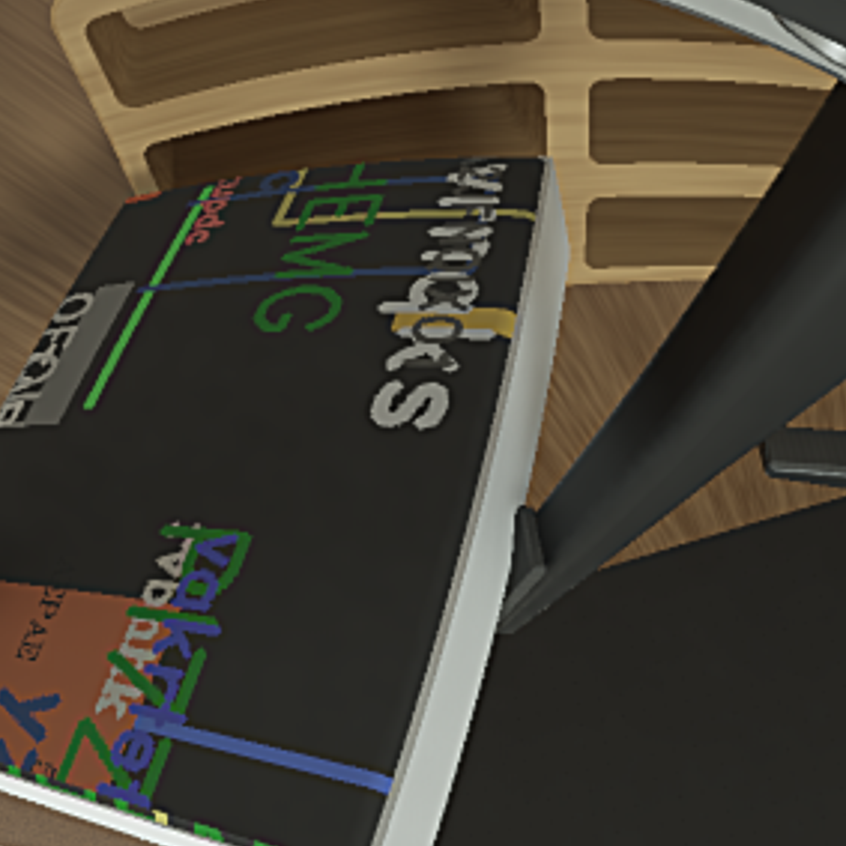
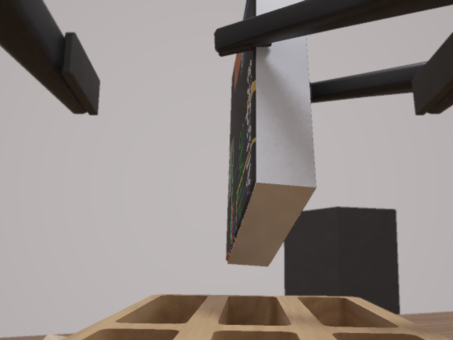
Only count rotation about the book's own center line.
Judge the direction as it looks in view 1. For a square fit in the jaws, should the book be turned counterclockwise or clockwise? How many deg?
Clockwise, 29 degrees
